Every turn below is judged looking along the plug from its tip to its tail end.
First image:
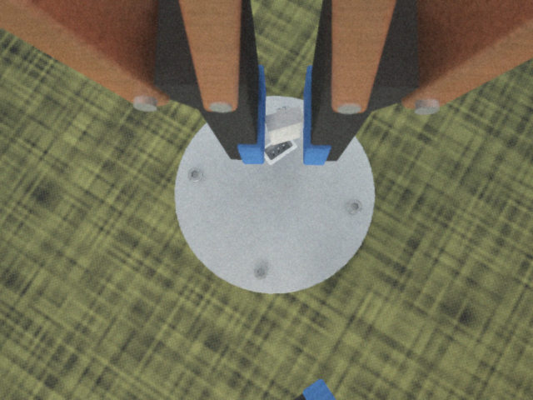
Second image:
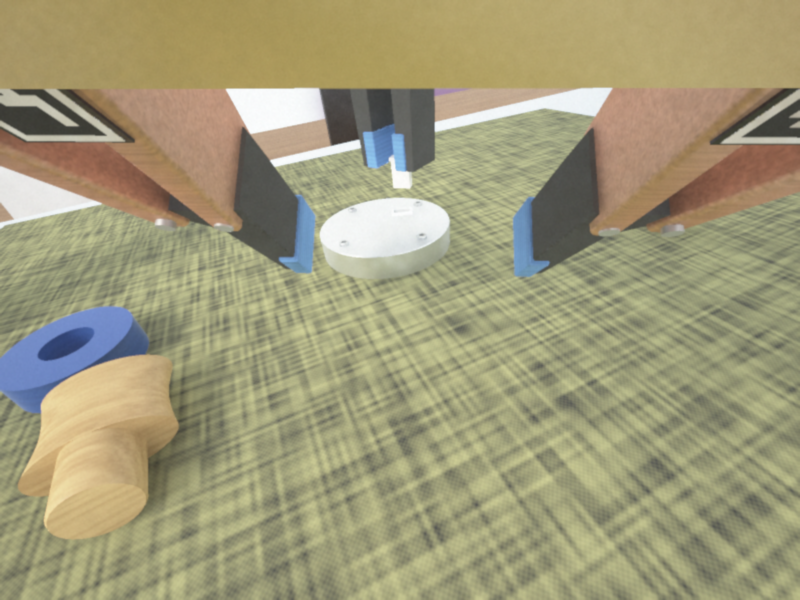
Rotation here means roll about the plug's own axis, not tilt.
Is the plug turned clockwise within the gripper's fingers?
yes
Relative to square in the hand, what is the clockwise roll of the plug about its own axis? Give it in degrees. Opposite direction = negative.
18
